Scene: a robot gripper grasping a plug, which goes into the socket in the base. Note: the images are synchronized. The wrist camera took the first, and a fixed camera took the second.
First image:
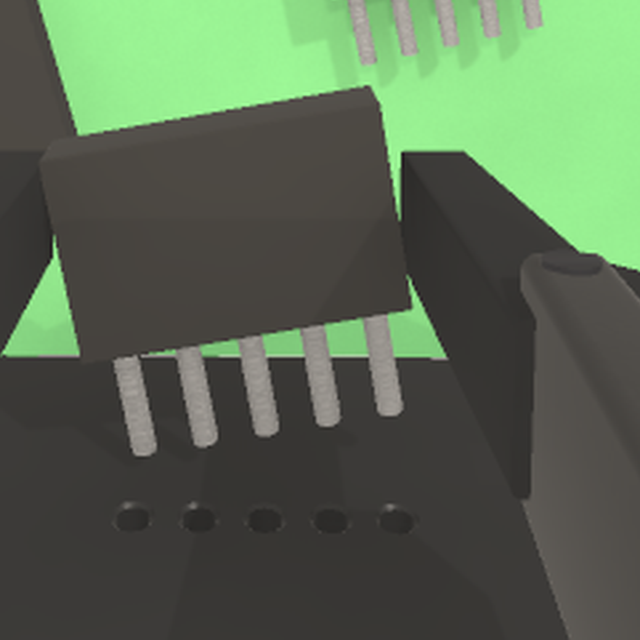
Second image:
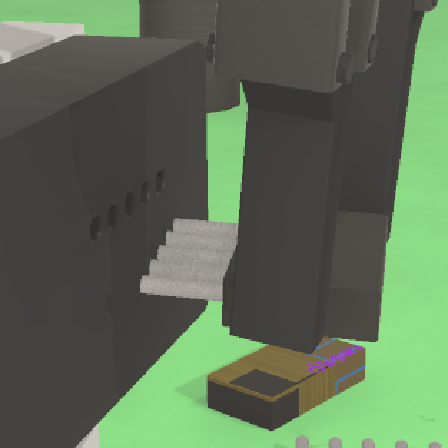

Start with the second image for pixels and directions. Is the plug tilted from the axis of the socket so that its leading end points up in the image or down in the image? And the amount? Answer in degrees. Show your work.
Leading end at (159, 253)
30 mm back along its center line: (320, 268)
If it were straight, that would be at (315, 270)
The difference has a component of 2.7 px up in the image
At about 5.56 px/mm, that's 2.7 / 5.56 = 0.5 mm
Its back end leans asin(0.5 / 30) = 1° that way, so its leading end points down in the image
=> 1° down

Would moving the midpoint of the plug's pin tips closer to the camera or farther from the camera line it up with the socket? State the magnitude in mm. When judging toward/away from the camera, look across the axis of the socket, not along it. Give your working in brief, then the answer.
The second image: leading end at (159, 253), socket at (130, 203)
The first image: leading end at (267, 429), socket at (264, 517)
Let g be the gap along the axis, d the offset away from the second image's camera, and s the offset downward in the second image
s ≈ 8.7 mm
In the second image it looks 6.3 mm out along the axis: 0.93 g + 0.37 d - 0.01 s = 6.3
In the first image it looks 0.2 mm across the axis (right is positive): -0.95 d + 0.31 s = 0.2
Solving: g = 5.8 mm, d = 2.6 mm
=> 2.6 mm closer

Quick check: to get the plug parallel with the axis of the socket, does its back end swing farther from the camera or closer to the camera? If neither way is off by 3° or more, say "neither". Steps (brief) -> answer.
If it were straight, the plug would be seen about 70° from end-on
It's seen about 80° from end-on
Its back end leans 80 - 70 = 10° farther from the camera, so its leading end points closer to the camera
=> Closer

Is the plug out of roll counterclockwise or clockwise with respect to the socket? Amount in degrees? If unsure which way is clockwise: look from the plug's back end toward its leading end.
1° counterclockwise
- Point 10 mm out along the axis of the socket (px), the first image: (265, 443)
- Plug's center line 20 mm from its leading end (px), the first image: (239, 284)
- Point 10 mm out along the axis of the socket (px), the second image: (180, 208)
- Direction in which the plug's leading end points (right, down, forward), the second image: [-0.97, -0.06, 0.24]
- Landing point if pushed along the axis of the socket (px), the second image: (130, 250)
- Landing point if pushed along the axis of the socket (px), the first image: (266, 469)
